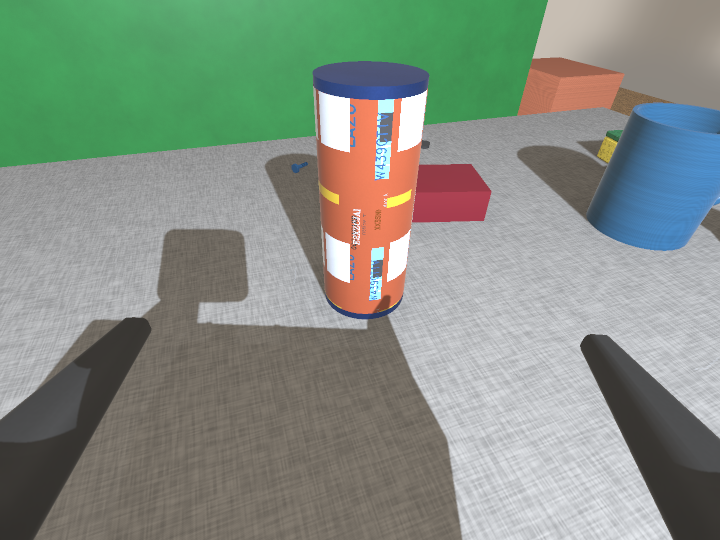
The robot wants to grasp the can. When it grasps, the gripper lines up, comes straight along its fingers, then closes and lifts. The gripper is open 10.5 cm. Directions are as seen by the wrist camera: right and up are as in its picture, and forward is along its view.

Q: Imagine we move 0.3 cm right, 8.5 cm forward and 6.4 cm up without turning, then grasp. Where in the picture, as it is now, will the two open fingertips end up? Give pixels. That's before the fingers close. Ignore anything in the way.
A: (257, 161) and (481, 168)

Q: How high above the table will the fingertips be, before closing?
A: 9.9 cm

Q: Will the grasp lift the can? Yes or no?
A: No

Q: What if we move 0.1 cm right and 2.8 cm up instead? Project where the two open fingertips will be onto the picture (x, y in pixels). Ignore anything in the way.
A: (153, 211) and (585, 225)

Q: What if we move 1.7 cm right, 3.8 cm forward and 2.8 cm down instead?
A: (260, 389) and (566, 402)
